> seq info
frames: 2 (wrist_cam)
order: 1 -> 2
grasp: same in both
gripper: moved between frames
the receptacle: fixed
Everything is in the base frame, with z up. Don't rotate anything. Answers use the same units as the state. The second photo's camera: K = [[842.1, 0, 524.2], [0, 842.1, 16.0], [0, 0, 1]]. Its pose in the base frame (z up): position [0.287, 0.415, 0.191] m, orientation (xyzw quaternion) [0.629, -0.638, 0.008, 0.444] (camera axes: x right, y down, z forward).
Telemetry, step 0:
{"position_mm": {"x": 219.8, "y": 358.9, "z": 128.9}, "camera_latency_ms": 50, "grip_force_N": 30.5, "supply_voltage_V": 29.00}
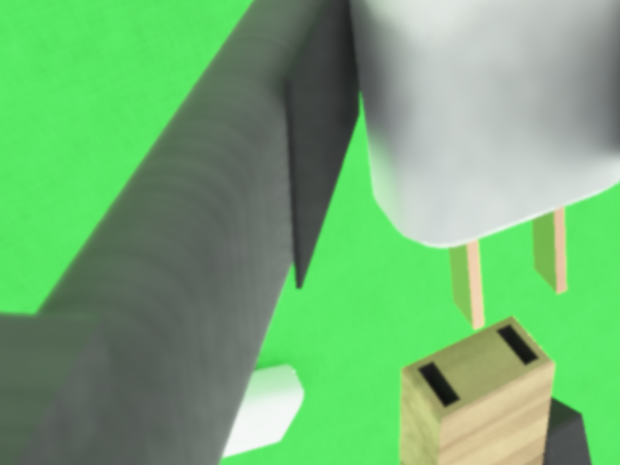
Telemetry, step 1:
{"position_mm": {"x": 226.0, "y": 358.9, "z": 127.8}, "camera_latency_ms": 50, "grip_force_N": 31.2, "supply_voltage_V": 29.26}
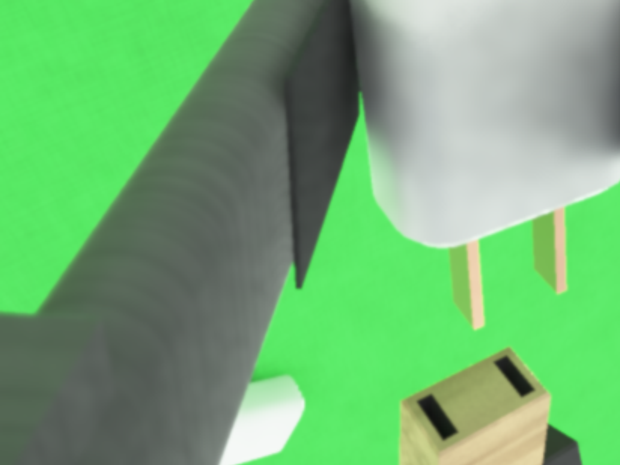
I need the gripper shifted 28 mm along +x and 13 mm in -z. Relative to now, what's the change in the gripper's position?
{"x": 28.0, "y": 0.0, "z": -13.0}
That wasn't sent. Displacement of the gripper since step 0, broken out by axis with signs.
{"x": 6.2, "y": 0.0, "z": -1.1}
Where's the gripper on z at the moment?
127.8
